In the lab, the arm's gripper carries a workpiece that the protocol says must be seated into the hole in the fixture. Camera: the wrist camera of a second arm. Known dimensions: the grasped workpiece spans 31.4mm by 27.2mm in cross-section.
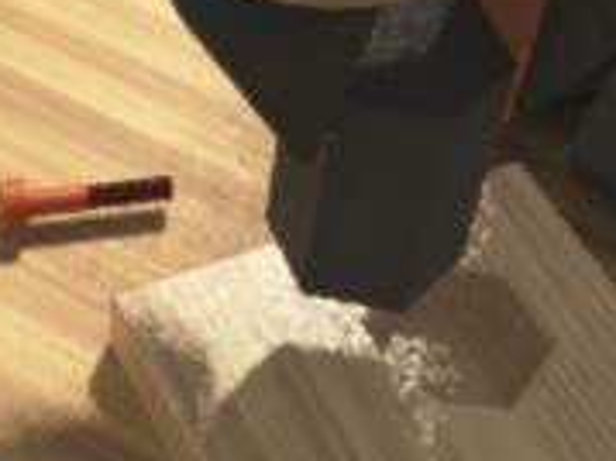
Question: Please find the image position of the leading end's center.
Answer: (363, 236)
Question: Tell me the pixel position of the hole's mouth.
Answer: (460, 332)
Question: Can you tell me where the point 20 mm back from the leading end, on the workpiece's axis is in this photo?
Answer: (382, 150)
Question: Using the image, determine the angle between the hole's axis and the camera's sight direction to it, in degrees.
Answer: 38
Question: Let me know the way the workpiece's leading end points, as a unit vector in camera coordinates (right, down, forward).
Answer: [-0.08, 0.65, 0.75]
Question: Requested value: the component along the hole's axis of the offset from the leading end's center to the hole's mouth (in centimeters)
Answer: 2.23
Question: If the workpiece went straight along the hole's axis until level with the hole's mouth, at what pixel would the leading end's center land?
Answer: (345, 322)
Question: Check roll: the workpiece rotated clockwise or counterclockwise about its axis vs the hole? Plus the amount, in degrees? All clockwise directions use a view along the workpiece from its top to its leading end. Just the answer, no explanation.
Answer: 6 deg clockwise
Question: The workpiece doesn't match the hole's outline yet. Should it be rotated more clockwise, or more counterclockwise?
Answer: It should be rotated more counterclockwise.
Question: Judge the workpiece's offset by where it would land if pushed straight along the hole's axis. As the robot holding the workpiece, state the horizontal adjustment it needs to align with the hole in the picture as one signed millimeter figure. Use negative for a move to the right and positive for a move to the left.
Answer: -18.6 mm
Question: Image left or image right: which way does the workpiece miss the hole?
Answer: Image left
